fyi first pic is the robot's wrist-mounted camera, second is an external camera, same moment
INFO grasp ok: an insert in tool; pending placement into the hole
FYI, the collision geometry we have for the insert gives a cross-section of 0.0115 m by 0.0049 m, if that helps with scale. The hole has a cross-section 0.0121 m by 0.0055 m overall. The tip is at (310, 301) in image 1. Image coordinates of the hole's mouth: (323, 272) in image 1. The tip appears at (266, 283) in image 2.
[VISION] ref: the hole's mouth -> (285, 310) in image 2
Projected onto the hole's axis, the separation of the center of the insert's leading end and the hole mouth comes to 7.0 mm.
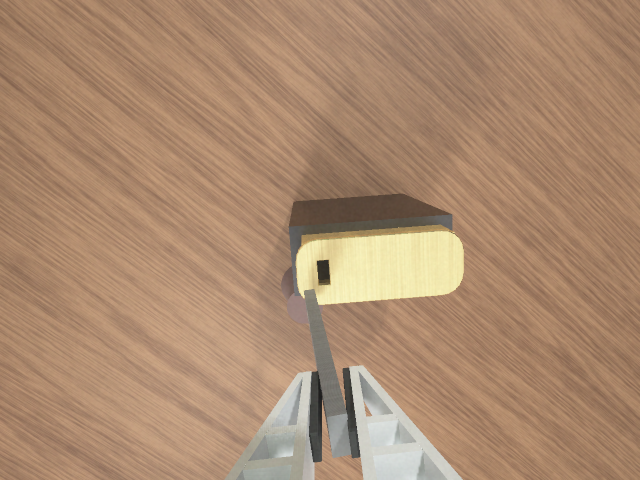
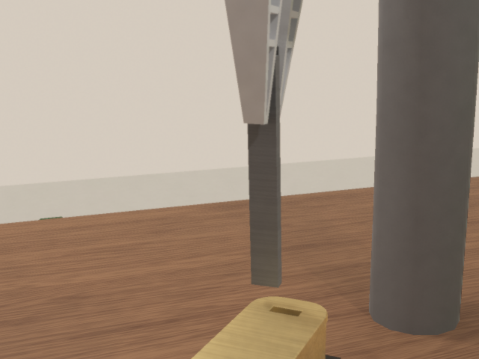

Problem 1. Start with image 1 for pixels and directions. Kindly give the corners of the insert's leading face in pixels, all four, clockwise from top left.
(303, 290), (314, 288), (317, 312), (307, 314)

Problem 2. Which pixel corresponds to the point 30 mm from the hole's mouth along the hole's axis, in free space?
(327, 294)

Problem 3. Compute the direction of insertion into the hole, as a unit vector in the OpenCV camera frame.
[-0.04, -0.21, 0.98]

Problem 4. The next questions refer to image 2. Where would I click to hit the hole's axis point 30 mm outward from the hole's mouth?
(286, 238)

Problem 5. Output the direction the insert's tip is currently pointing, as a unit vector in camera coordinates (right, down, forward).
[0.03, 0.96, 0.27]

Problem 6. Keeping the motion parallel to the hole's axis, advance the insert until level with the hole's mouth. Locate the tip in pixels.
(266, 299)

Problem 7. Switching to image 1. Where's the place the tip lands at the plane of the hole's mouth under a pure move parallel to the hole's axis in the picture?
(310, 296)

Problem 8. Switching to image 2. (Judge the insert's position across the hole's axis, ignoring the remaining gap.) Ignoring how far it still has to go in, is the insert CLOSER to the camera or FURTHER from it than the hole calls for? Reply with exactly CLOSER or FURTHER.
FURTHER

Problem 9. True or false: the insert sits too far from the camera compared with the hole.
True

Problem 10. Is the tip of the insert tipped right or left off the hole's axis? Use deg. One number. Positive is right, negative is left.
1

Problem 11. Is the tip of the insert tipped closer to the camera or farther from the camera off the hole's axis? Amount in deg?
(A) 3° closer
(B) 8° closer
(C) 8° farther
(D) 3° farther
D

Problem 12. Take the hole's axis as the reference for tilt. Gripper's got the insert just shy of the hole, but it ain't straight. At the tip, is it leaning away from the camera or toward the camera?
Away

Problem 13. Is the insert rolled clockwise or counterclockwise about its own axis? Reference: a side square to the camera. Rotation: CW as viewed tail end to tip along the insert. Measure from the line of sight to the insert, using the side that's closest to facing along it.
clockwise
